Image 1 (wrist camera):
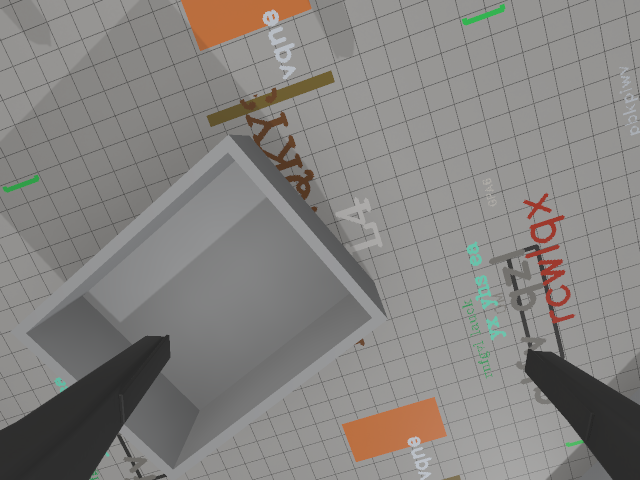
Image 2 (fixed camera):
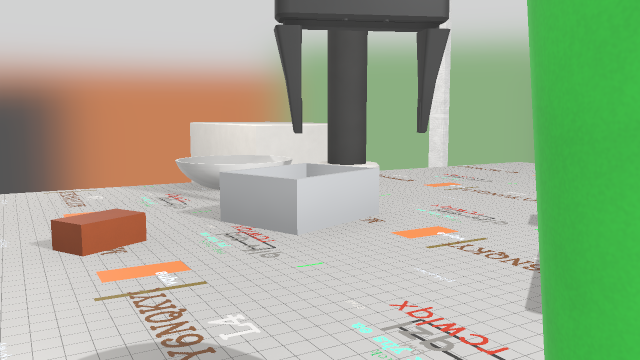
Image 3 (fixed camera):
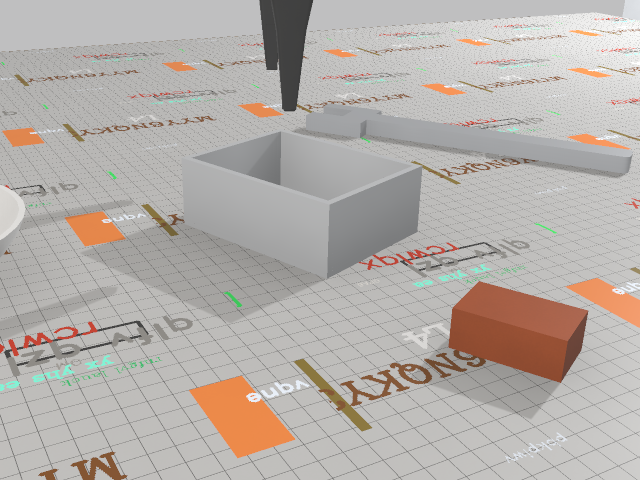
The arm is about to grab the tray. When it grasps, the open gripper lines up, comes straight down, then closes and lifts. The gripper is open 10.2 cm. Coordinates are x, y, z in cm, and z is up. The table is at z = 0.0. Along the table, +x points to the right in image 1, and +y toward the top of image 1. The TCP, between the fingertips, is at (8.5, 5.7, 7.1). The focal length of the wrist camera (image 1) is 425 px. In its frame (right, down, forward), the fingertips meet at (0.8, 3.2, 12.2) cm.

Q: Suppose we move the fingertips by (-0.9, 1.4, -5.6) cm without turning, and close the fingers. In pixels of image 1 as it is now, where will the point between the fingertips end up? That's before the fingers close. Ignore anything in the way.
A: (317, 254)

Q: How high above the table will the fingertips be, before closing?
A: 1.5 cm

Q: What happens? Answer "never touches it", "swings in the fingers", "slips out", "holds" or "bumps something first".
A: holds

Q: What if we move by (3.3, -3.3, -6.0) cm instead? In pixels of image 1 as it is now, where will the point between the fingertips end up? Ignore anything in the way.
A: (414, 354)

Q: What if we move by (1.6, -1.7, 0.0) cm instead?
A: (401, 407)

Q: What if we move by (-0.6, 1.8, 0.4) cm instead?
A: (326, 300)

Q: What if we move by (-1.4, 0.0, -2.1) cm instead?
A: (304, 321)

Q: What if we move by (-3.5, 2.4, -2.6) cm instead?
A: (238, 249)

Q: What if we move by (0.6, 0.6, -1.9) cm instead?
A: (362, 307)
